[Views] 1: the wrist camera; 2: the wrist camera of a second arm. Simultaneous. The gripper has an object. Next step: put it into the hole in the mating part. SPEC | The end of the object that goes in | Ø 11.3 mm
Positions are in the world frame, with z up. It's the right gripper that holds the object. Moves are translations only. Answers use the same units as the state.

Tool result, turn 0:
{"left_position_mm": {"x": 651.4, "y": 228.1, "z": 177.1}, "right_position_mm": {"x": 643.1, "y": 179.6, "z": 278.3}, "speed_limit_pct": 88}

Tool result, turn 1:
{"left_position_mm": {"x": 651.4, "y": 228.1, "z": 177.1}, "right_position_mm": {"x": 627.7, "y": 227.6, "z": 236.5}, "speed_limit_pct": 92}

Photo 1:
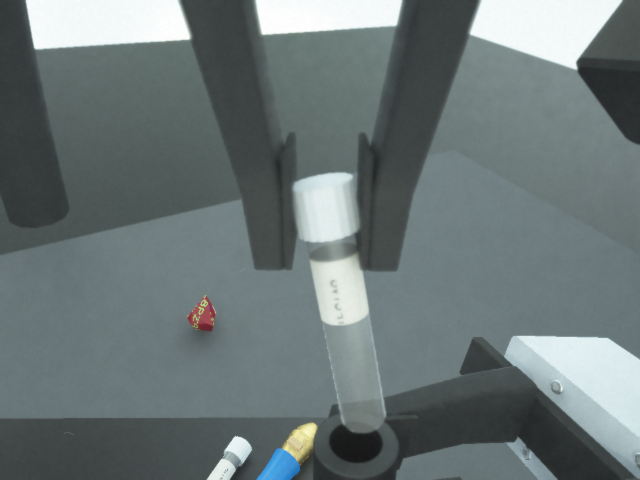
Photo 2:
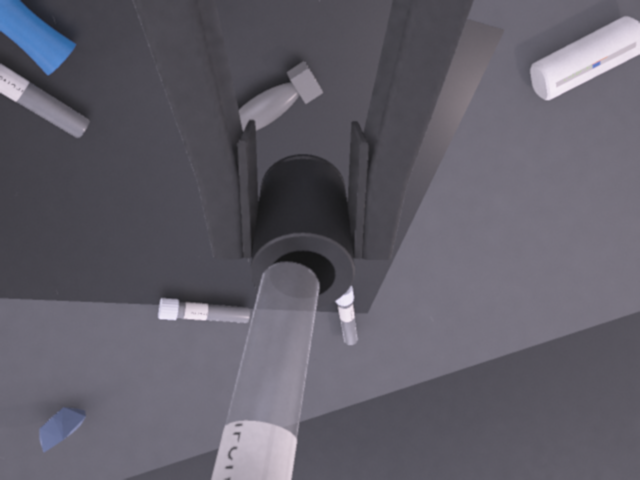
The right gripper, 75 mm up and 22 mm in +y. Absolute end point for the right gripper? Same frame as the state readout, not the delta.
{"x": 627.7, "y": 249.6, "z": 311.5}
